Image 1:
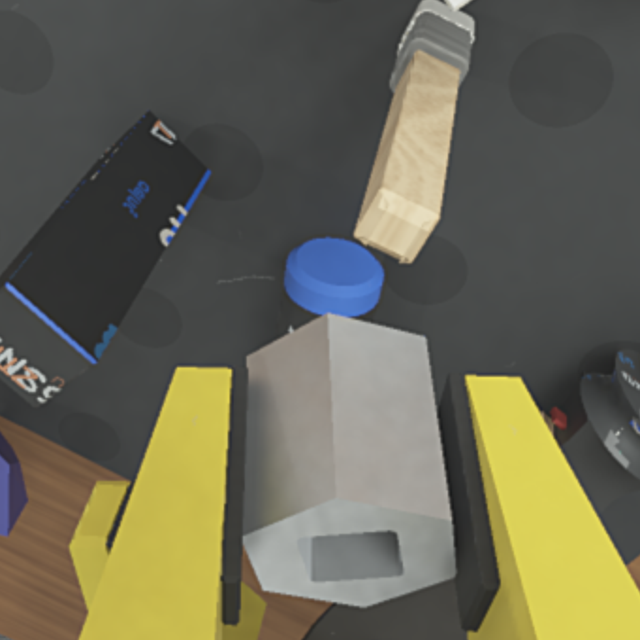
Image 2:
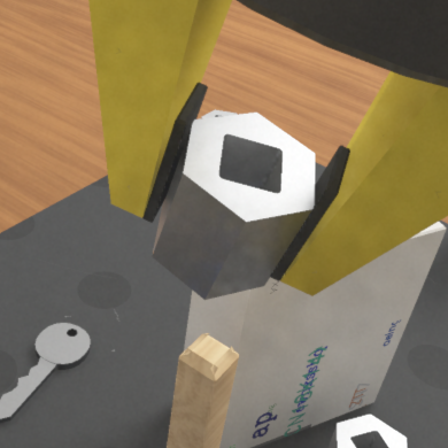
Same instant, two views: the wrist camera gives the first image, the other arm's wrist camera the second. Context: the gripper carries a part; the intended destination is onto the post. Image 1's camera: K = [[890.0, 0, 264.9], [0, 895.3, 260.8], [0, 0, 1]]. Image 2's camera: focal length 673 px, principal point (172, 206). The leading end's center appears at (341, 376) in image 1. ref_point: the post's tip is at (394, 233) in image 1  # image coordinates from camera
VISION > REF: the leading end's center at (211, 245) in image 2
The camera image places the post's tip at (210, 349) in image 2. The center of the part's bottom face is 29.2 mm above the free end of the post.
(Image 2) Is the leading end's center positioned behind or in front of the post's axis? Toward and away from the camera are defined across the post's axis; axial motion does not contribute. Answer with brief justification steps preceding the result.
Image 2: leading end at (211, 245), post at (210, 349)
Image 1: leading end at (341, 376), post at (394, 233)
Let g be the gap along the axis, d the offset away from image 2's camera, and s the offset to the right in image 2
s ≈ -3.0 mm
In image 2 it looks 18.1 mm out along the axis: 0.67 g + 0.74 d + 0.01 s = 18.1
In image 1 it looks 17.7 mm out along the axis: 0.53 g - 0.83 d - 0.18 s = 17.7
Solving: g = 29.3 mm, d = -2.0 mm
Answer: In front
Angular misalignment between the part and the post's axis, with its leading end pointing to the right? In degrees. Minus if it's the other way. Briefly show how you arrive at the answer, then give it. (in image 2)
Leading end at (211, 245)
20 mm back along its center line: (246, 174)
If it were straight, that would be at (226, 151)
The difference has a component of 23.5 px to the right
At about 6.29 px/mm, that's 23.5 / 6.29 = 3.7 mm
Its back end leans asin(3.7 / 20) = 11° that way, so its leading end points to the left
Answer: -11
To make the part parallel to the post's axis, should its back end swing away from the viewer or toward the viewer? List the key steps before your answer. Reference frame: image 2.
If it were straight, the part would be seen about 51° from end-on
It's seen about 39° from end-on
Its back end leans 51 - 39 = 12° toward the viewer, so its leading end points away from the viewer
Answer: Away
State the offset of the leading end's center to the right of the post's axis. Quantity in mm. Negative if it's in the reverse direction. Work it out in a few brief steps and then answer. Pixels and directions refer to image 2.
Leading end at (211, 245), post at (210, 349)
Gap along the axis ≈ 29.2 mm
Pushed straight on, it lands at (194, 354)
Its miss has a component of 14.7 px to the left
Scale that way ≈ 4.86 px/mm
Offset = 14.7 / 4.86 = 3.0 mm
Answer: -3.0
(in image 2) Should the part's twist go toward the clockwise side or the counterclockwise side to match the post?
clockwise
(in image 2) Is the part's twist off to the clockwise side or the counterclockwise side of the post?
counterclockwise
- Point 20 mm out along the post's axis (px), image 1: (376, 317)
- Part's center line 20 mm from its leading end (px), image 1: (350, 533)
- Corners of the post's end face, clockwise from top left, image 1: (382, 201), (431, 225), (406, 265), (358, 242)
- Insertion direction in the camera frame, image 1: [0.23, -0.54, 0.81]
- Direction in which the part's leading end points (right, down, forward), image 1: [0.02, -0.71, 0.70]
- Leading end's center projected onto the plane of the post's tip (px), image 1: (373, 245)
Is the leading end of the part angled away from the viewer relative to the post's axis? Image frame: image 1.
No
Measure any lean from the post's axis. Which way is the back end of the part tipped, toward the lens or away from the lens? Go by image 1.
Away from the lens
